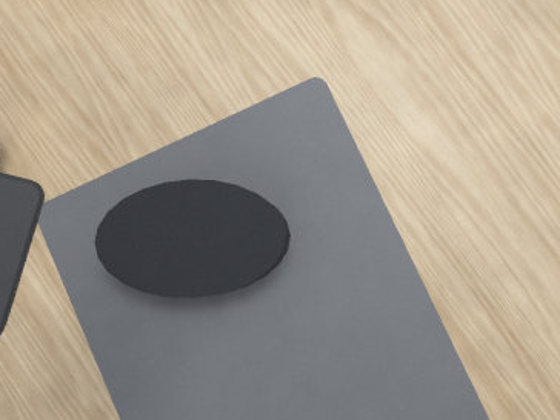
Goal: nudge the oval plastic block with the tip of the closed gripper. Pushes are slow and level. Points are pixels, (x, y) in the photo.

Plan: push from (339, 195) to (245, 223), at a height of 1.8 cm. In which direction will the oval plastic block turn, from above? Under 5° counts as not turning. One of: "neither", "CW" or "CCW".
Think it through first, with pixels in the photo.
In the photo, it goes mostly left.
The center of mass is at (195, 238).
The push's line passes through the center of mass.
Pushing left, through the center of mass, slides it with almost no turn.
Answer: neither
